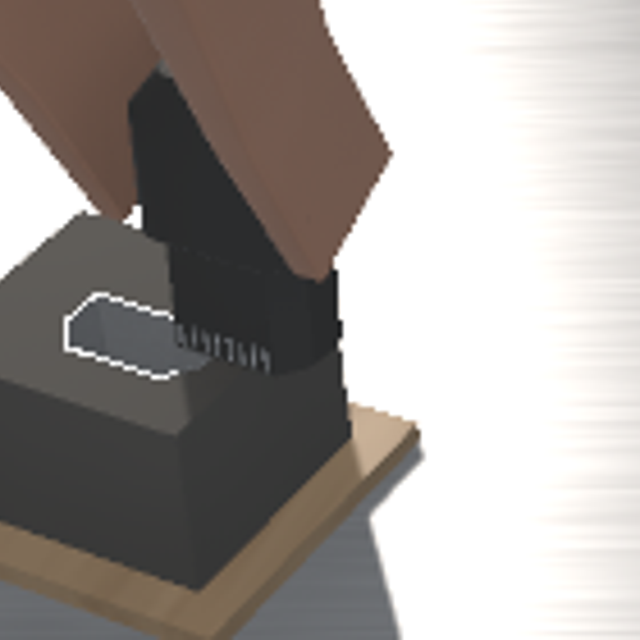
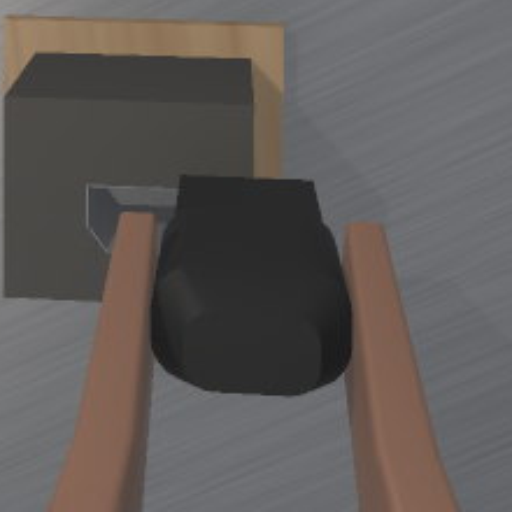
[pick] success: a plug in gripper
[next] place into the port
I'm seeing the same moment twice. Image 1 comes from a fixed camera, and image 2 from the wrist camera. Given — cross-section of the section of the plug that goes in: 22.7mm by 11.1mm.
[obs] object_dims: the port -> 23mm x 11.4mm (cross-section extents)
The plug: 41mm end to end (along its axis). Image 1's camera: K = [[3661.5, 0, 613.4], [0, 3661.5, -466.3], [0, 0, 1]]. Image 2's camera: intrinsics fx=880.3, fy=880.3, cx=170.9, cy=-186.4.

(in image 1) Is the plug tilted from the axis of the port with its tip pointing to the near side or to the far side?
Near side

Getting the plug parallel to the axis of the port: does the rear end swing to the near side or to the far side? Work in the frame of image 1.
Near side

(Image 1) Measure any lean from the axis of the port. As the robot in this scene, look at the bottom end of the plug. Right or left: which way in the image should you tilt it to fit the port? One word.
right

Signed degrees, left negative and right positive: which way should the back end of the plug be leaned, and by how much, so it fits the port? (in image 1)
-2°

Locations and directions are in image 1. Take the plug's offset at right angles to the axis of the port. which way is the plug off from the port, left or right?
right

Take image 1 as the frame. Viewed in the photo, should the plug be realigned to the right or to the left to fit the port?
Left

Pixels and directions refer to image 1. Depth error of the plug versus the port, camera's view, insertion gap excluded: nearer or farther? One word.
nearer

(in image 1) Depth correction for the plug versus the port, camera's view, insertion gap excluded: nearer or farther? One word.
farther

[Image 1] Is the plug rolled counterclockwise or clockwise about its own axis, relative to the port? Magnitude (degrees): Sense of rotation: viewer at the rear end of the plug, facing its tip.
0°
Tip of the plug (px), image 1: (250, 341)
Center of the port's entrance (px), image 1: (138, 338)
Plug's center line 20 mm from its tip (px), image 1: (236, 211)
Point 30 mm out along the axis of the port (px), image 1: (109, 150)
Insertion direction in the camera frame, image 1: [0.08, 0.91, 0.40]
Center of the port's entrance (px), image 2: (153, 221)
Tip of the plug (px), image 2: (246, 209)
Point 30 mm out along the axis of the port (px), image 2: (134, 327)
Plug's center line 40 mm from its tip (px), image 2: (251, 347)
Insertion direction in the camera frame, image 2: [0.07, -0.04, 1.00]
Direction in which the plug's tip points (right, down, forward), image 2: [0.07, 0.01, 1.00]
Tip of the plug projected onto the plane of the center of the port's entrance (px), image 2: (245, 203)
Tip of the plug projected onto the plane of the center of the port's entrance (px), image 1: (251, 353)

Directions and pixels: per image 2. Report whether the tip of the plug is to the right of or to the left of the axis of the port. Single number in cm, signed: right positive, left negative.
1.6
